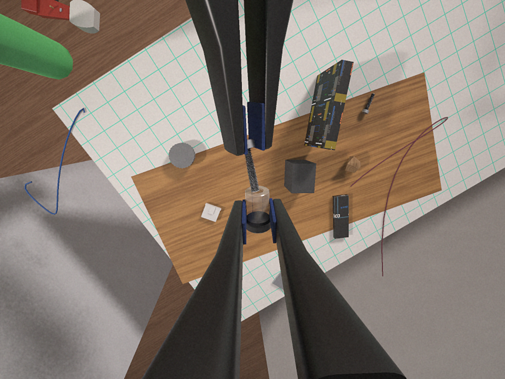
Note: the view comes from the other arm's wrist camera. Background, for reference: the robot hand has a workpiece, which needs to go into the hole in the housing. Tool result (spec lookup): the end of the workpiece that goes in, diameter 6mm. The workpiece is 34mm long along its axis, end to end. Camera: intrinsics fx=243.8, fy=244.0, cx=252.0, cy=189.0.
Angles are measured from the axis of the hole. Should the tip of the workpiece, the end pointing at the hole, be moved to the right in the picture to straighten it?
No
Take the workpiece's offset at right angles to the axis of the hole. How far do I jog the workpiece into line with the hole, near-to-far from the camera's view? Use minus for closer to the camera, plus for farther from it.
+3.0 mm
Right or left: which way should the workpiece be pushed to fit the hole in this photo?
It should be pushed to the right.
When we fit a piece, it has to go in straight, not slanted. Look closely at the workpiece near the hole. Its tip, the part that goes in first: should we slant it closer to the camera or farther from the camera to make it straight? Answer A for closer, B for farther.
B
